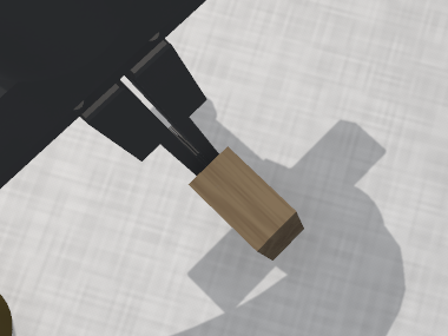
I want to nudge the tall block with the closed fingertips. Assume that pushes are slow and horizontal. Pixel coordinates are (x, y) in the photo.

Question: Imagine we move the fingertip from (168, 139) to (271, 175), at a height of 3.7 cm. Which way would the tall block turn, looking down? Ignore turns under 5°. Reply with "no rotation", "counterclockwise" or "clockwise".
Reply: clockwise
